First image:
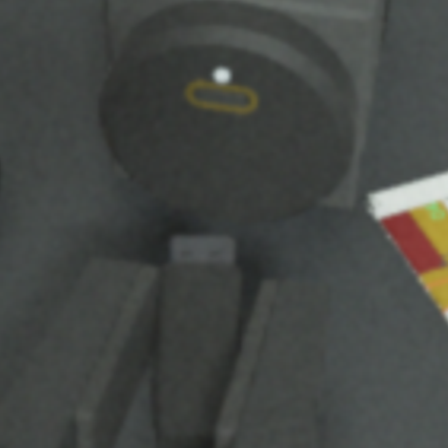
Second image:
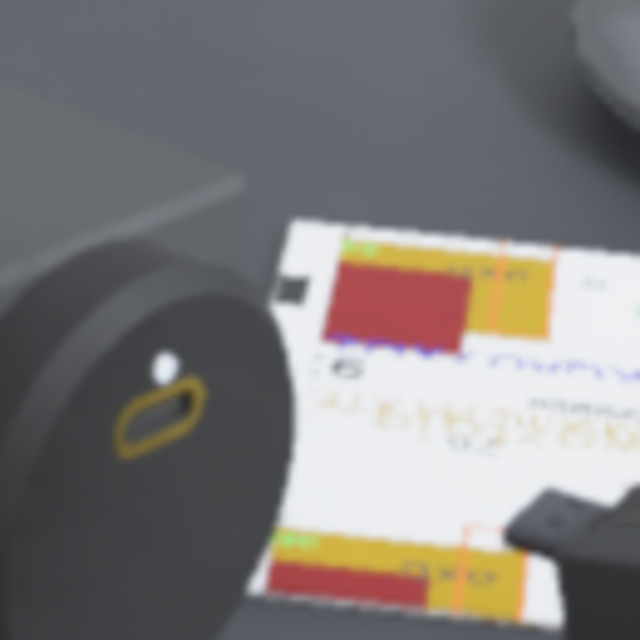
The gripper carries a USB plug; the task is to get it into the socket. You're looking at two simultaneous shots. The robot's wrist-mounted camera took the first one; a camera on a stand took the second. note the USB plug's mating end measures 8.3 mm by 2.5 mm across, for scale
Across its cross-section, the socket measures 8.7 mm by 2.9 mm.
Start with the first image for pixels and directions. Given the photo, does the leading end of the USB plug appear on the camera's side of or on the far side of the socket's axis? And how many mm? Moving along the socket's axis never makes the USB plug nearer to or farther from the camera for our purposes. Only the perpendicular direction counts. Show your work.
The first image: tip at [201, 241], socket at [221, 97]
The second image: tip at [524, 515], socket at [159, 417]
Let g be the gap along the axis, d the offset away from the first image's camera, and s the offset to the right in the first image
s ≈ 2.6 mm
In the first image it looks 19.0 mm out along the axis: 0.65 g + 0.76 d - 0.01 s = 19.0
In the second image it looks -3.7 mm across the axis (down is positive): 0.93 d - 0.36 s = -3.7
Solving: g = 32.7 mm, d = -3.0 mm
So: camera's side, 3.0 mm
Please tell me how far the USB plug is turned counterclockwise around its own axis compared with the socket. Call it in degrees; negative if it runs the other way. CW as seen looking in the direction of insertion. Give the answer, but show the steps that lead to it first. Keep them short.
Across its tip, its midline runs from [170, 241] to [233, 241]
Matched to the socket, that would run from [170, 241] to [233, 242]
So it's rolled about 2° counterclockwise
So: 2
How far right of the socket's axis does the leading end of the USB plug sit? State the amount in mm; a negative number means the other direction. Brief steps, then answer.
Tip at [201, 241], socket at [221, 97]
Gap along the axis ≈ 32.8 mm
Pushed straight in, it lands at [242, 87]
Its miss has a component of 17.7 px right
Scale that way ≈ 6.86 px/mm
Offset = 17.7 / 6.86 = 2.6 mm
So: 2.6
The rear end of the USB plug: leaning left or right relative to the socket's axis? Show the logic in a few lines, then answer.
Tip at [201, 241]
30 mm back along its center line: [195, 423]
If it were straight, that would be at [154, 419]
The difference has a component of 41.3 px right
At about 8.59 px/mm, that's 41.3 / 8.59 = 4.8 mm
Its rear end leans asin(4.8 / 30) = 9° that way, so its tip points left
So: right
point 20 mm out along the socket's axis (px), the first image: [196, 187]
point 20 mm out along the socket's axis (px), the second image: [360, 501]
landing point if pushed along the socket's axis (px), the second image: [186, 377]
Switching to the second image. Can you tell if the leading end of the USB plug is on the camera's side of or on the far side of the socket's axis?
far side
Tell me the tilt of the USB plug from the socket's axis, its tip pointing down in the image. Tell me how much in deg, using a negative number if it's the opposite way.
4
